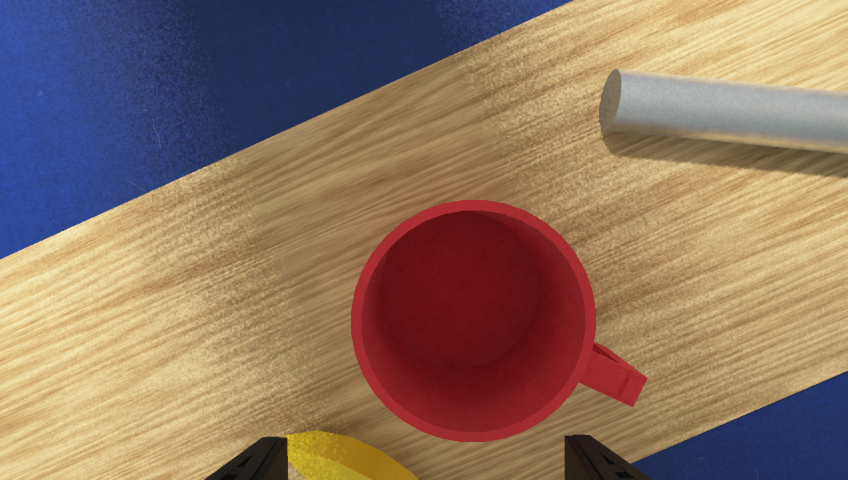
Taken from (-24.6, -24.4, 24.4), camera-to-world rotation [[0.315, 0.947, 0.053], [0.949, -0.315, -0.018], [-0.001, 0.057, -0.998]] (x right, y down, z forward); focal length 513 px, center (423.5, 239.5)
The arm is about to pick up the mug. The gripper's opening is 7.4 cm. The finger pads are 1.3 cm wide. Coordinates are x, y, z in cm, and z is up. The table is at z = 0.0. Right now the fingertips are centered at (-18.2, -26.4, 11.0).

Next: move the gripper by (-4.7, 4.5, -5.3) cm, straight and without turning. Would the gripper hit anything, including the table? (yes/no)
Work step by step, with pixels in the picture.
Path of the gripper's tip: (426, 459) to (502, 232)
Height above the table: 11.0 cm to 5.6 cm
After 5.5 cm, a finger hits the mug at (367, 288).
Answer: yes

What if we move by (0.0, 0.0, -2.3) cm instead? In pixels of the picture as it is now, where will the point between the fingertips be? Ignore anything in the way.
(425, 424)

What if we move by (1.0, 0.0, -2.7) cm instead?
(435, 447)

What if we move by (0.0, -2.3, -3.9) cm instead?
(362, 424)
